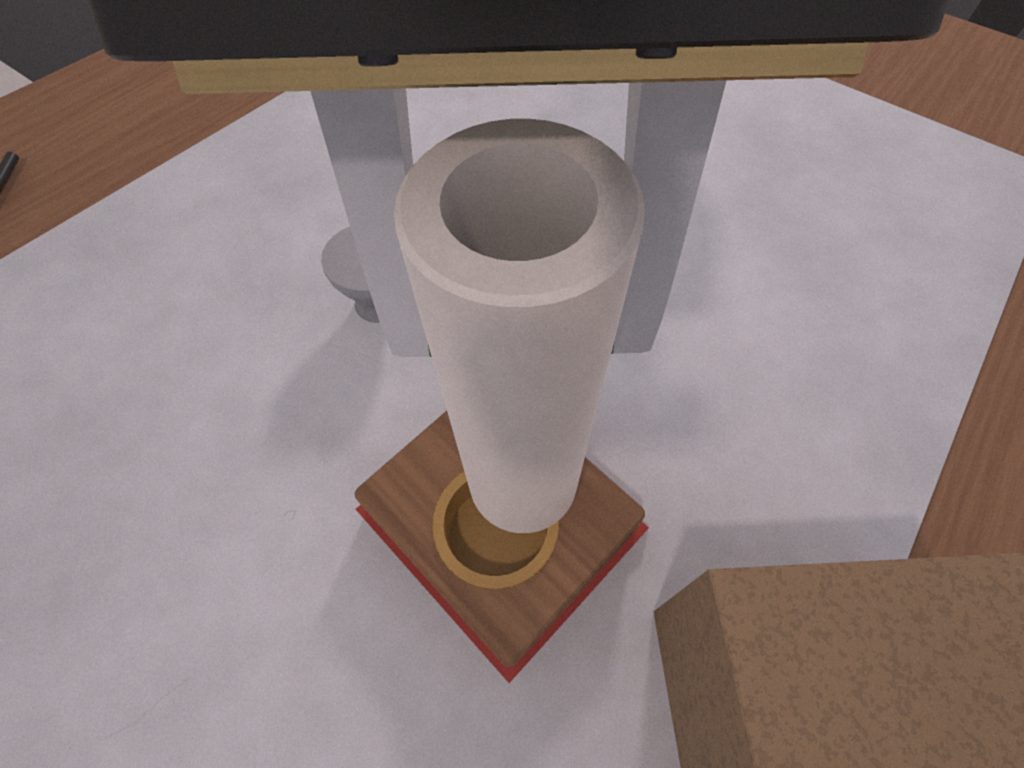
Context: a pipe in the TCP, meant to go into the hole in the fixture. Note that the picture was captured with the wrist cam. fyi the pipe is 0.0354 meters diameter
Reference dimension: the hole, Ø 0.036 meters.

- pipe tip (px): (523, 479)
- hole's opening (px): (495, 522)
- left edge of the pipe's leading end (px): (469, 484)
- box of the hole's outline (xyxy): [443, 472, 547, 575]
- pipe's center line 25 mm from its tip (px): (522, 452)
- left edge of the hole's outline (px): (443, 526)
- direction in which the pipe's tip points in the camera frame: [0.02, 0.46, 0.89]
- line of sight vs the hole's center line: 14.9°
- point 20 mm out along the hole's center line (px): (492, 505)
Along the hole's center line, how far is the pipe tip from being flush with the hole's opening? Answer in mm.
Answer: Can't tell exactly when looking along the axis: probably 3 to 25 mm. A look from the side would settle it.
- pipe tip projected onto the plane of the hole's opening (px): (523, 493)
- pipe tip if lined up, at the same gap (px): (493, 509)
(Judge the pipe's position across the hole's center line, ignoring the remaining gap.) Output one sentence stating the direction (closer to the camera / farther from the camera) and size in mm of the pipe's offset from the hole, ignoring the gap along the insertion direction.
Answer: The pipe is 9.1 mm farther from the camera.
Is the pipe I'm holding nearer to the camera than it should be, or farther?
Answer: It's farther than it should be.
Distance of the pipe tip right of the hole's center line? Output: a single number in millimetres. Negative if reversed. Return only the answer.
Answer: 10.5
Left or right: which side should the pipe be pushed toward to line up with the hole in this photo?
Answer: left
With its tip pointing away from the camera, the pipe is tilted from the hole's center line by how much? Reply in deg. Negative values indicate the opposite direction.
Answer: 0.5
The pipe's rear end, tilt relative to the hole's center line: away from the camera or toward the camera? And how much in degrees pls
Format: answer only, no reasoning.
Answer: toward, 0.5°
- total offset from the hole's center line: 13.9 mm
